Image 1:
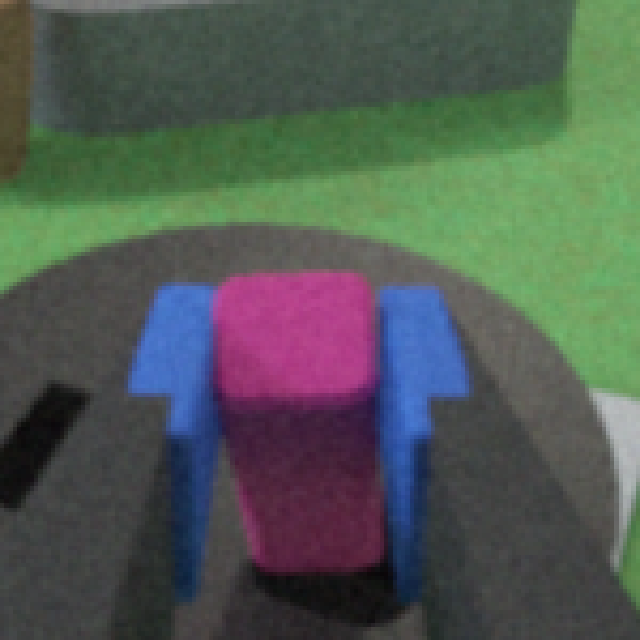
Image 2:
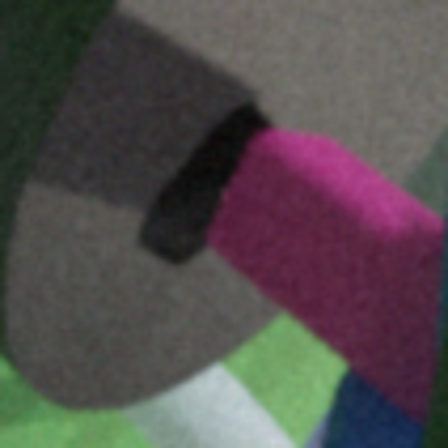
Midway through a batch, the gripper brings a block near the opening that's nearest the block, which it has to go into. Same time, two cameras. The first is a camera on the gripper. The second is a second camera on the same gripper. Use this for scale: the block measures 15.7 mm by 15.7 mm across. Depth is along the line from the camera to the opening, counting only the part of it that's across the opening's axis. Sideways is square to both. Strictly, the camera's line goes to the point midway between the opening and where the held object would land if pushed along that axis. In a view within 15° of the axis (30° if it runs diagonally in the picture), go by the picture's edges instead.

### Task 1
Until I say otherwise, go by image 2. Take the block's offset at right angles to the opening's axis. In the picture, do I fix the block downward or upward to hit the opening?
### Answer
Fix it downward in the picture.

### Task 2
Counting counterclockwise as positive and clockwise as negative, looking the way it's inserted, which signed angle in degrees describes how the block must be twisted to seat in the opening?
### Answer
-22°

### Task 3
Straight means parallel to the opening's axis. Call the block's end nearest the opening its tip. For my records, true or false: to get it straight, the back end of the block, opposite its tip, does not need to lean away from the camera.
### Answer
False

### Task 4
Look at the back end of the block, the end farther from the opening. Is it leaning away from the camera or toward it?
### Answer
Toward it

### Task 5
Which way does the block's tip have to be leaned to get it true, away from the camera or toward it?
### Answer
Toward
